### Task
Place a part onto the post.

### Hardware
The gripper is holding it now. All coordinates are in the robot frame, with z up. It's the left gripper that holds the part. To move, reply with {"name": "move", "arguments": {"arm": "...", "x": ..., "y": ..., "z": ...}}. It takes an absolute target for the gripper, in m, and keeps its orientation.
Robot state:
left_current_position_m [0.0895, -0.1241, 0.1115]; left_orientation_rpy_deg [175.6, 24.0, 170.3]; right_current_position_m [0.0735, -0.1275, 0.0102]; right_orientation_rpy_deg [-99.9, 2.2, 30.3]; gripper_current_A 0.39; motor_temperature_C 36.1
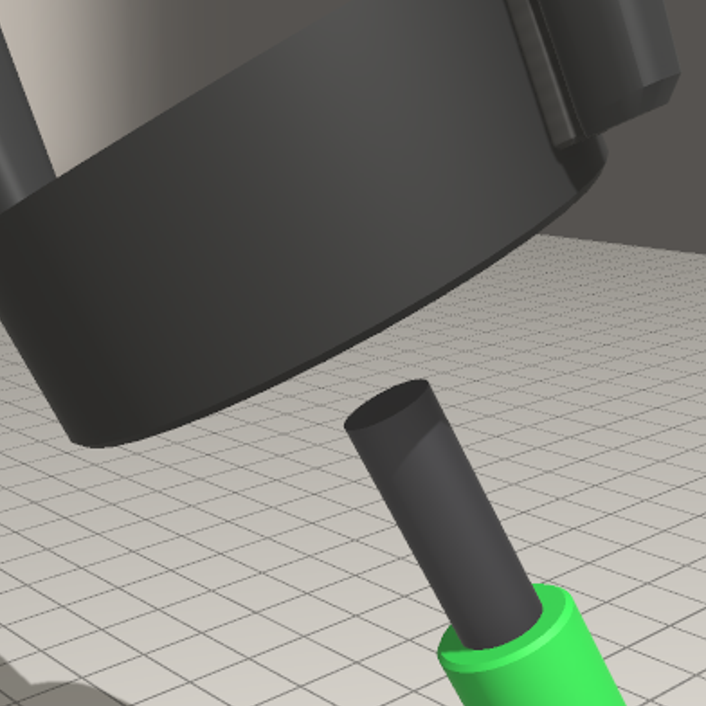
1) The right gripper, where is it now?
[0.0735, -0.1275, 0.0102]
